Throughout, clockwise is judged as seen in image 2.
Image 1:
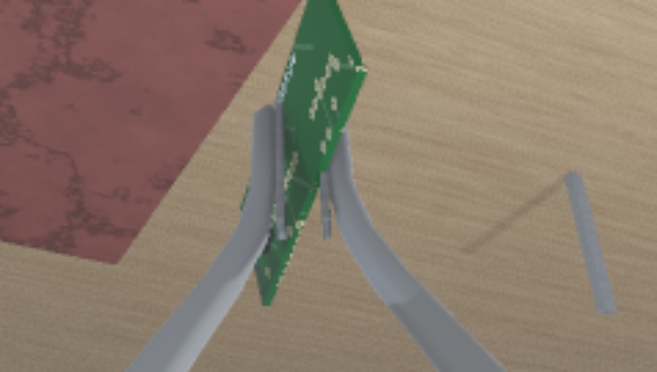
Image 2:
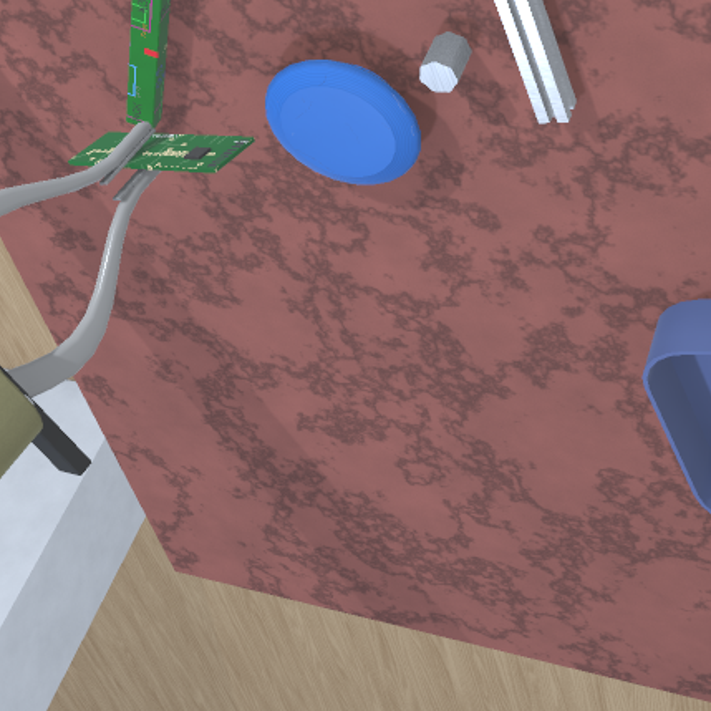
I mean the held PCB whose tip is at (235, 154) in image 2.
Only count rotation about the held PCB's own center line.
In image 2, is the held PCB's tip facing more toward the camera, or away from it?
Toward

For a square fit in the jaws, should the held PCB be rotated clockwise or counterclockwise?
Counterclockwise
